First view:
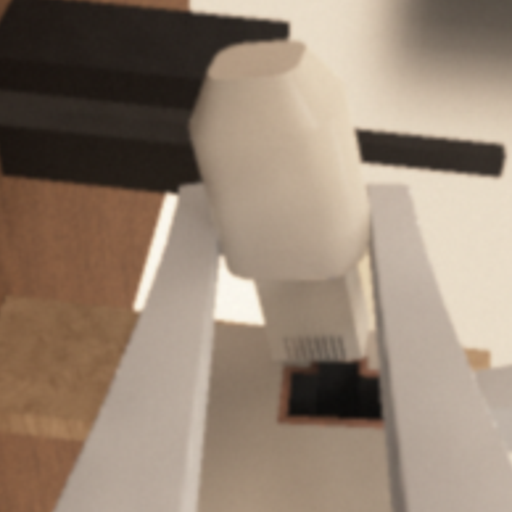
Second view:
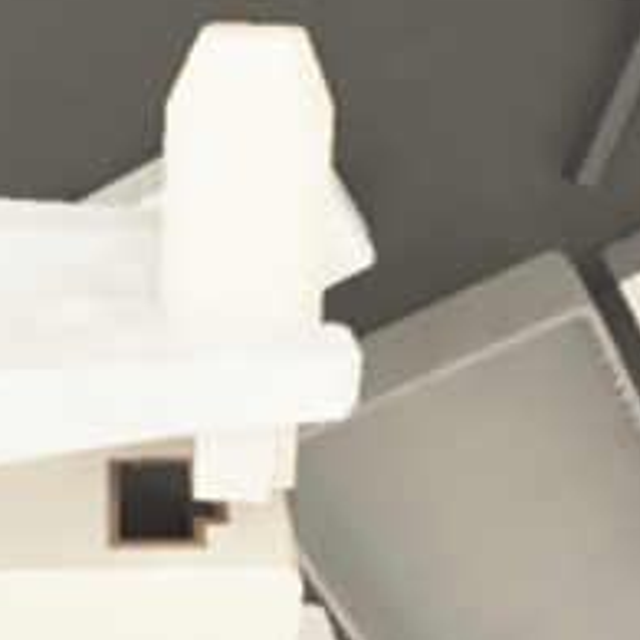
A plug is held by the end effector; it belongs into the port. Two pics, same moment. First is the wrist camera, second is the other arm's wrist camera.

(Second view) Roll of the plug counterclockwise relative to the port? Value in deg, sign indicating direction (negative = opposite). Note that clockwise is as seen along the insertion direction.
-8
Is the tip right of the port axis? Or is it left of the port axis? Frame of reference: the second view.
Right
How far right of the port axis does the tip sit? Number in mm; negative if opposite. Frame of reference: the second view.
7.2
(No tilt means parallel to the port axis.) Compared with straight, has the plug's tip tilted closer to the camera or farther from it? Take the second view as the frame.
Closer to the camera.
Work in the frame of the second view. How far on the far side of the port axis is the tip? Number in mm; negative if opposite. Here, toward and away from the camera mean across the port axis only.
2.8
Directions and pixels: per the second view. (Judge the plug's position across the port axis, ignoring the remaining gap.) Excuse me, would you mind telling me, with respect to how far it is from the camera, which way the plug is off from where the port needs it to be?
Too far from the camera
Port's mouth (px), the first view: (337, 396)
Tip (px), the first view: (322, 342)
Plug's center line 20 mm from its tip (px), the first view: (292, 211)
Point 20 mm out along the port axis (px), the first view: (340, 262)
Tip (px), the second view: (233, 475)
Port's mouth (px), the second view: (155, 501)
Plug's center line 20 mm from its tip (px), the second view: (243, 268)
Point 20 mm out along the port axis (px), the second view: (158, 310)
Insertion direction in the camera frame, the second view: [-0.01, 0.89, 0.46]
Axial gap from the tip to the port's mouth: 1.3 mm
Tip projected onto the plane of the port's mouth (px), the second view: (233, 486)
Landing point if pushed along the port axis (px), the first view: (322, 349)
